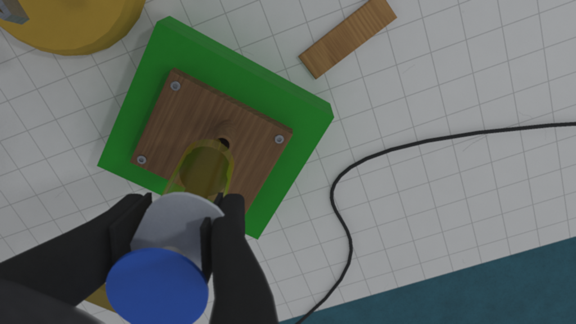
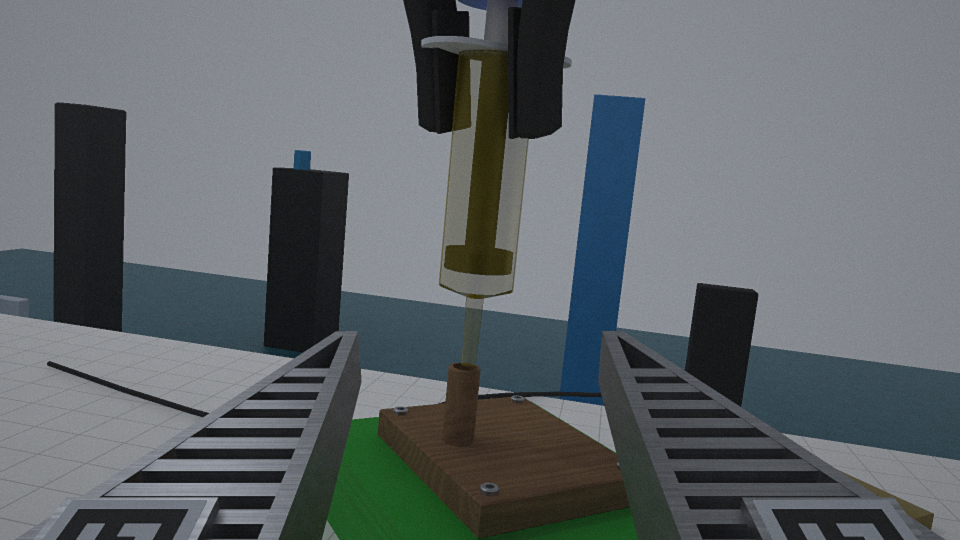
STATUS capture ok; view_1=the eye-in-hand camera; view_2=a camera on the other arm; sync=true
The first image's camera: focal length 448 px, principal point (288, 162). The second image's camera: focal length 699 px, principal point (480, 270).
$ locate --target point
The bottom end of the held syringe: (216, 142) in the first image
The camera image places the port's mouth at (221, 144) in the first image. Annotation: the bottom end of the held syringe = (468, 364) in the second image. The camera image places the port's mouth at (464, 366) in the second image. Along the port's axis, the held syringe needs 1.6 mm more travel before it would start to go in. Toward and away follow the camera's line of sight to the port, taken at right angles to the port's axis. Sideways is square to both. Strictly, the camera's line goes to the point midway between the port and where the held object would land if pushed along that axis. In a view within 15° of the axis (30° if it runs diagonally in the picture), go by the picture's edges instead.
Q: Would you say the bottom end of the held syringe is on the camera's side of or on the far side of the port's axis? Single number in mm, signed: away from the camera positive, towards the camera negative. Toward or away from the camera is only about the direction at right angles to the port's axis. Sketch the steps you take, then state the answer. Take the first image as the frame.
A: The first image: tip at (216, 142), port at (221, 144)
The second image: tip at (468, 364), port at (464, 366)
Let g be the gap along the axis, d the offset away from the first image's camera, and s the offset to the right in the first image
s ≈ -2.9 mm
In the first image it looks -0.1 mm out along the axis: 0.4 g + 0.92 d + 0.02 s = -0.1
In the second image it looks 0.7 mm out along the axis: 0.96 g + 0.17 d + 0.23 s = 0.7
Solving: g = 1.6 mm, d = -0.7 mm
Answer: -0.7

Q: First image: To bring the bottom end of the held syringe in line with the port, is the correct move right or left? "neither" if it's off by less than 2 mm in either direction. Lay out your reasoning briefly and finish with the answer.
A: Tip at (216, 142), port at (221, 144)
Gap along the axis ≈ 1.6 mm
Pushed straight in, it lands at (216, 141)
Its miss has a component of 6.0 px left
Scale that way ≈ 2.07 px/mm
Offset = 6.0 / 2.07 = 2.9 mm
Answer: Right
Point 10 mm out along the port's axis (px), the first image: (219, 152)
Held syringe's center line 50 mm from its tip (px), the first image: (197, 191)
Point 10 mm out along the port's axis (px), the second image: (467, 335)
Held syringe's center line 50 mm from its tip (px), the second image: (484, 200)
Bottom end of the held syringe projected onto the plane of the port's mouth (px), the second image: (468, 369)
